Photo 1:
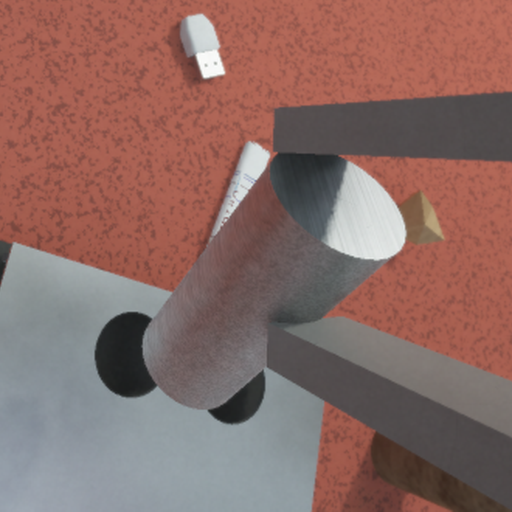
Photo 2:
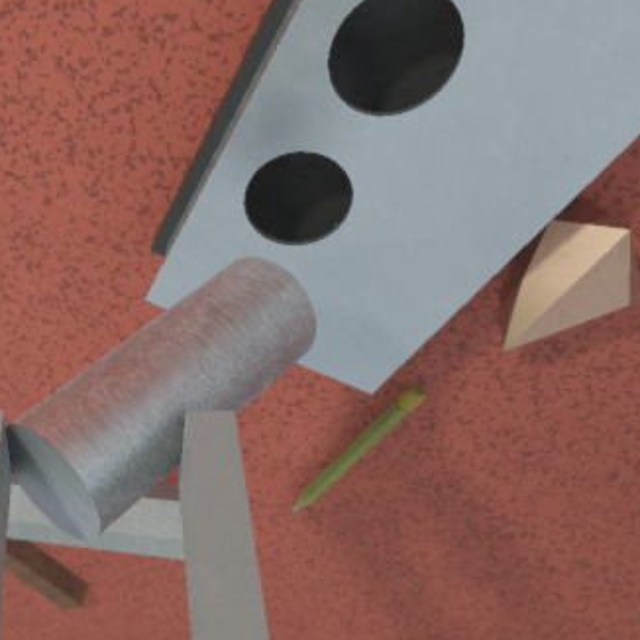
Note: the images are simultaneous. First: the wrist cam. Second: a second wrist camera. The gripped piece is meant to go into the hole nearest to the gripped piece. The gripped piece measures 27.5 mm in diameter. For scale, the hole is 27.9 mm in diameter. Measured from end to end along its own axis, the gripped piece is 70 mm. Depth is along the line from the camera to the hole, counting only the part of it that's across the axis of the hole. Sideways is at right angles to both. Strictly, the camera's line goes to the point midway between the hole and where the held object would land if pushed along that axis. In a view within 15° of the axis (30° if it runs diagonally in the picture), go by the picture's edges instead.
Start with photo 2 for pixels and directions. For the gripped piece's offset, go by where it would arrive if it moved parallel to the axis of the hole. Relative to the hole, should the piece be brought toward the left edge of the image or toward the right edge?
It should be brought toward the right edge.
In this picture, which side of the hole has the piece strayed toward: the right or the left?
It has strayed toward the left.
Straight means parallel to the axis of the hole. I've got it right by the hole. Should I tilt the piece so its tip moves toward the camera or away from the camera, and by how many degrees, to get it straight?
Tip toward the camera, 4.3°
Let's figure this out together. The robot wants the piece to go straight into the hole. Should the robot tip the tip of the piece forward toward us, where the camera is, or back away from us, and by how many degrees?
Forward toward us, 4.3 degrees.
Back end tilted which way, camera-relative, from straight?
Toward the camera.
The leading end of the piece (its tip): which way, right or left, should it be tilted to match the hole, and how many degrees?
Left, 31.6°
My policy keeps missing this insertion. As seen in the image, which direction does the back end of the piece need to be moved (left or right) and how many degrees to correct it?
Right, 31.6 degrees
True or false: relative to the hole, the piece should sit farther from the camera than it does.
False
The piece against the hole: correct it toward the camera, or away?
toward the camera
